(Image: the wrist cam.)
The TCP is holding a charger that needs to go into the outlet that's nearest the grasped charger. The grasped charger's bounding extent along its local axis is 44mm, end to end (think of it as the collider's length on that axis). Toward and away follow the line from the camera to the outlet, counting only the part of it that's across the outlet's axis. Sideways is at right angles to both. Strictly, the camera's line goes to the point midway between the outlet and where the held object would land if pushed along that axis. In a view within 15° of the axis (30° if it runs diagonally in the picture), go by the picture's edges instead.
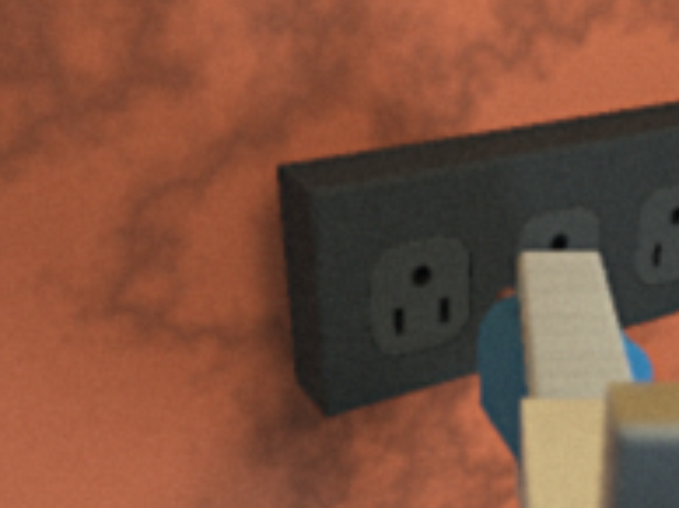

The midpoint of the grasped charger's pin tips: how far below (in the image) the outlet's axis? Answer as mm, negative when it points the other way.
-7.7
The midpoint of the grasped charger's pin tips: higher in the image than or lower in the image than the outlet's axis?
higher
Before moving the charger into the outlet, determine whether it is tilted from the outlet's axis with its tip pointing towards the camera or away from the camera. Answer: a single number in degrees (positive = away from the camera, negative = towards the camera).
10
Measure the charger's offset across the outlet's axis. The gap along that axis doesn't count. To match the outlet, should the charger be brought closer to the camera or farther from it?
Farther
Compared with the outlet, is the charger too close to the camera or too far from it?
Too close
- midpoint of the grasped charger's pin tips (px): (506, 322)
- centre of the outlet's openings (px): (421, 297)
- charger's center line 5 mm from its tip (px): (515, 332)
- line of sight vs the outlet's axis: 37°
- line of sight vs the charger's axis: 33°
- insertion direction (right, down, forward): [-0.54, -0.40, 0.74]
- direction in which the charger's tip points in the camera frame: [-0.36, -0.41, 0.84]
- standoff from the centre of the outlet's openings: 38.6 mm
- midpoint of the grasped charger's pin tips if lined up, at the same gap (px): (503, 365)
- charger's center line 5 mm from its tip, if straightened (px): (519, 332)
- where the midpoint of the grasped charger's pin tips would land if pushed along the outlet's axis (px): (422, 258)
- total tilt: 12°
